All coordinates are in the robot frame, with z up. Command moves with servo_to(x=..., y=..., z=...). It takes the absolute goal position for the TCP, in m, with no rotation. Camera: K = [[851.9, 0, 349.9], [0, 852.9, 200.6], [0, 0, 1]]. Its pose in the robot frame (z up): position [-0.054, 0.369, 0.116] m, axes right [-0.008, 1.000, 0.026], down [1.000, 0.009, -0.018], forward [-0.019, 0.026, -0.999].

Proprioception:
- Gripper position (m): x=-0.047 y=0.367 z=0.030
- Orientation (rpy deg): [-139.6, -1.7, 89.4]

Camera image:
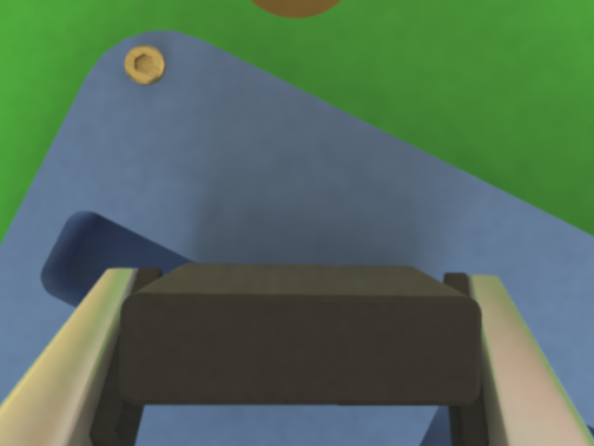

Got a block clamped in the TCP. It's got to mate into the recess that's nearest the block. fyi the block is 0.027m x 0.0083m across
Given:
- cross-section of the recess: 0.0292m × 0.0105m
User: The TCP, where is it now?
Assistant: x=-0.047 y=0.367 z=0.030

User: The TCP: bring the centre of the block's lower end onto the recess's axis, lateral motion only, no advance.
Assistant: servo_to(x=-0.047, y=0.352, z=0.030)
